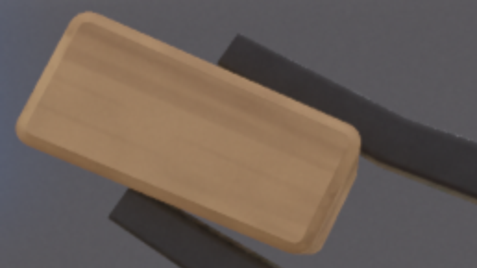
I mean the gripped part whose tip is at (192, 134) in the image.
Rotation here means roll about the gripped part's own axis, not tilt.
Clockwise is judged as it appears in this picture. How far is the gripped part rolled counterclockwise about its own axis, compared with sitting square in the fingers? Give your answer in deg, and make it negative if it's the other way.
8

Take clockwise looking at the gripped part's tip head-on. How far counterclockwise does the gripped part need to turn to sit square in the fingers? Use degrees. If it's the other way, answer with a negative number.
-8

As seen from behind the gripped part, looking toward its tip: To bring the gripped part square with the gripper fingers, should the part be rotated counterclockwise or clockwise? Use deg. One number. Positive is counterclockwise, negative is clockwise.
8
